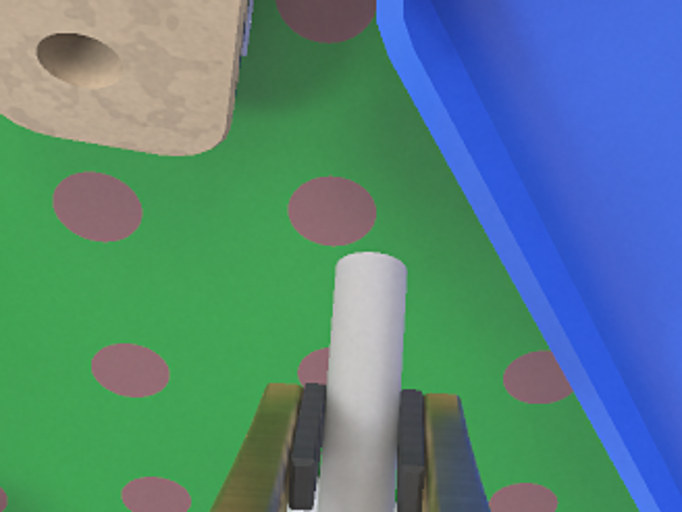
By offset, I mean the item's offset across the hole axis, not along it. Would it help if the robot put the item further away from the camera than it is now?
No

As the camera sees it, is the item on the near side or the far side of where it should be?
the far side

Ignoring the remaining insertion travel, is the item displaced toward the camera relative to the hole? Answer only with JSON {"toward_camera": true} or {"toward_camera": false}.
{"toward_camera": false}

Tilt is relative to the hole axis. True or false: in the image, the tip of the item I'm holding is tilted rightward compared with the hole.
False

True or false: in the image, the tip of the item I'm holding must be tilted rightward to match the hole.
True

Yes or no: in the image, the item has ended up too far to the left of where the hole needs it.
No
